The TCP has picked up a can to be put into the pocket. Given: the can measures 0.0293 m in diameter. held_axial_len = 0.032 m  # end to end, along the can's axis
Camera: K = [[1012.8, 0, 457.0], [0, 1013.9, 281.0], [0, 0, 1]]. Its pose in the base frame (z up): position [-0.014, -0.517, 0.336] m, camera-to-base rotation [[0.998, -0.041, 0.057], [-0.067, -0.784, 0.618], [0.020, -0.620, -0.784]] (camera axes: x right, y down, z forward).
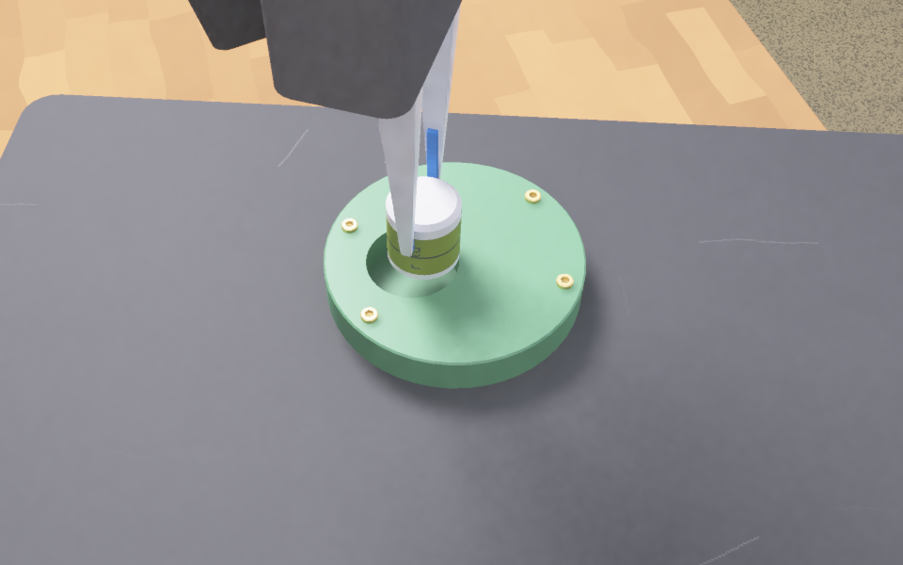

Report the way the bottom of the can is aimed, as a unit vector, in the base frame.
[-0.01, -0.01, -1.00]
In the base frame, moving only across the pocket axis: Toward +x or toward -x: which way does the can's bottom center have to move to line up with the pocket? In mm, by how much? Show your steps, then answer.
Move to the right ≈ -4.6 mm, along [1.00, -0.03, 0.00]
Move away from the viewer ≈ -1.6 mm, along [0.03, 1.00, 0.00]
x: -4.6 × 1.0 + -1.6 × 0.03 = -4.6 mm
Answer: 4.6 mm -x
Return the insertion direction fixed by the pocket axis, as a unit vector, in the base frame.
[0.00, 0.00, -1.00]
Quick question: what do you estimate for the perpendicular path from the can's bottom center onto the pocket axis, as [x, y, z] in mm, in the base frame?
[-4.6, -1.4, 0.0]
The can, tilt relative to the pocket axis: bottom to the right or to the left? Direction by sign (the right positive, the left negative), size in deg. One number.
-1
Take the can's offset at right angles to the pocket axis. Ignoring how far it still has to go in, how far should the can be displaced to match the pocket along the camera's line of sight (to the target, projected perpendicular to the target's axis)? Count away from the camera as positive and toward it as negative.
-1.6 mm
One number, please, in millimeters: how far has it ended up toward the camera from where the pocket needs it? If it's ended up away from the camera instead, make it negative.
-1.6 mm
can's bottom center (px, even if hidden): (423, 254)
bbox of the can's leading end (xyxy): [392, 231, 454, 278]
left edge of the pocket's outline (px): (365, 261)
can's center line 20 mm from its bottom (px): (423, 221)
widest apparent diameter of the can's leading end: 62 px
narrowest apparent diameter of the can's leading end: 47 px
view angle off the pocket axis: 39°
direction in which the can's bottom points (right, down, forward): [-0.03, 0.63, 0.78]
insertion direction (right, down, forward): [-0.02, 0.62, 0.78]
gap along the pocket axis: 1.8 mm
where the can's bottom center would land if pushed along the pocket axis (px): (423, 257)
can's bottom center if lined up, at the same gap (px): (412, 257)
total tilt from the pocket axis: 1°
